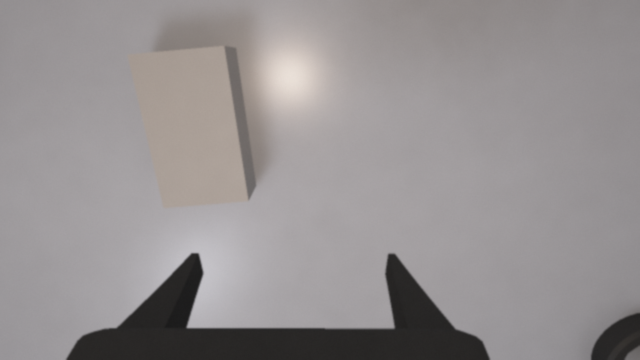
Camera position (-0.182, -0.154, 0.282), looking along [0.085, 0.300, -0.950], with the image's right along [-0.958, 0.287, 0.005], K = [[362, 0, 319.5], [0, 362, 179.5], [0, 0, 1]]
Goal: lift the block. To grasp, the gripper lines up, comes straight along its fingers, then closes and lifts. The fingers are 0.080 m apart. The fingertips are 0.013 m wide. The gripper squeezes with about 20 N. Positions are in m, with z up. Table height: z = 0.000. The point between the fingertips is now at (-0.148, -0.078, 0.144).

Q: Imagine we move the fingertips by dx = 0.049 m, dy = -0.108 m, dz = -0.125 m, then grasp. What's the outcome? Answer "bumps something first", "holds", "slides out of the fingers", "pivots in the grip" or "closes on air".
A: holds
